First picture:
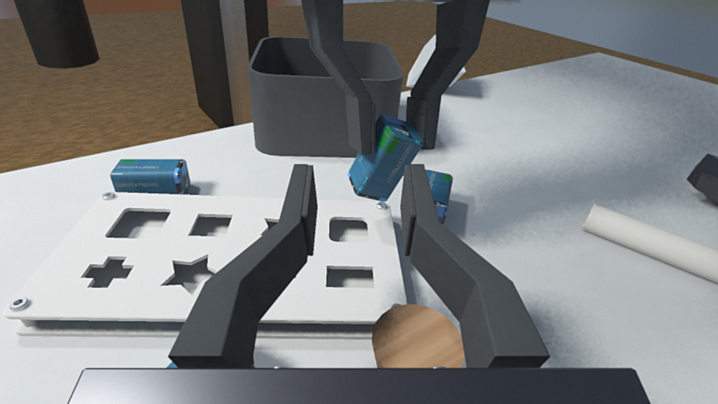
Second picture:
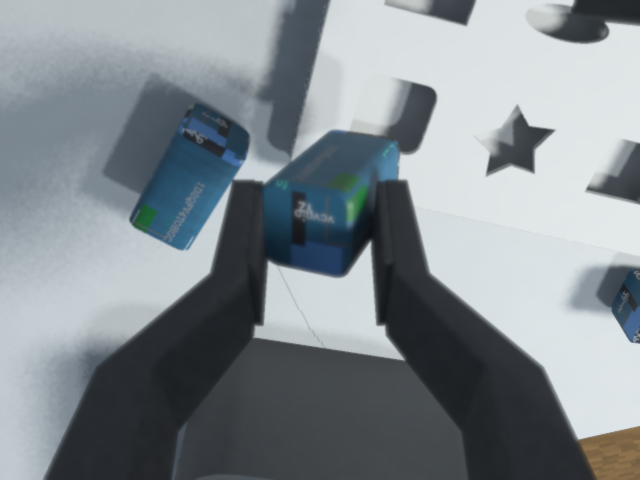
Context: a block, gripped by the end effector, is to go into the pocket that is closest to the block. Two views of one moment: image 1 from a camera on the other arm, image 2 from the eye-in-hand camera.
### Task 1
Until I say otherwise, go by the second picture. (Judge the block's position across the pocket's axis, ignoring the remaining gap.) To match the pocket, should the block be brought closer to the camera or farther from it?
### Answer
Closer
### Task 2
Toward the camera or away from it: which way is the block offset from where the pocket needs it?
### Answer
Away
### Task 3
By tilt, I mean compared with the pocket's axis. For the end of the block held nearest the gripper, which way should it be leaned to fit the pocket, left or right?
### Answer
right
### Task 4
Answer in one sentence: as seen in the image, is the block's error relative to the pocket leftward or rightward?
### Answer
Its error is leftward.
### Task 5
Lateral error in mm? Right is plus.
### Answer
-11.3 mm
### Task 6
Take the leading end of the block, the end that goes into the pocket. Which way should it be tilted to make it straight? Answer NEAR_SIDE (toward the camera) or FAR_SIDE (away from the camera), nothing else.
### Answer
NEAR_SIDE
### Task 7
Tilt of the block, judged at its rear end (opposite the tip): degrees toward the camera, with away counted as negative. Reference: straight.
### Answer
10°
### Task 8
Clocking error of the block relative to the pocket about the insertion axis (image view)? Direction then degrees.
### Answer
CCW 14 deg
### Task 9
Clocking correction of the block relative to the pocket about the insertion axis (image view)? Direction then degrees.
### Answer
CW 14 deg
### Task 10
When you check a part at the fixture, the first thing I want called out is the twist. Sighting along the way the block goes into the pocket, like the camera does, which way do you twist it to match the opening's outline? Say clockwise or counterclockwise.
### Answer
clockwise
